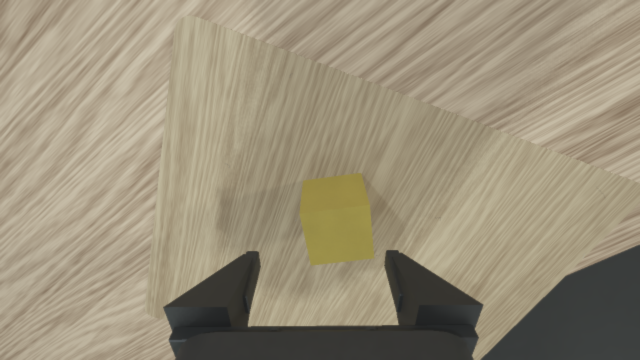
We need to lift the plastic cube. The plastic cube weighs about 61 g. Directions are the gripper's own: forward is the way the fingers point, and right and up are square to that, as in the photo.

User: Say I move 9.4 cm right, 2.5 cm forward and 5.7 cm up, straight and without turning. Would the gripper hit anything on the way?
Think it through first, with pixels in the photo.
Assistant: Path of the gripper's tip: (322, 258) to (508, 136)
Height above the table: 6.6 cm to 4.1 cm
Nothing is in the way.
Answer: No

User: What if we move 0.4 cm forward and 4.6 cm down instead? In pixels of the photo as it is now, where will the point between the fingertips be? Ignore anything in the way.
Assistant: (322, 311)

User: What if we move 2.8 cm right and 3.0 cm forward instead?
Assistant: (368, 223)

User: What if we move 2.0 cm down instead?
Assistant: (322, 285)

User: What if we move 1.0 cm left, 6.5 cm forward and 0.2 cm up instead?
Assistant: (307, 191)
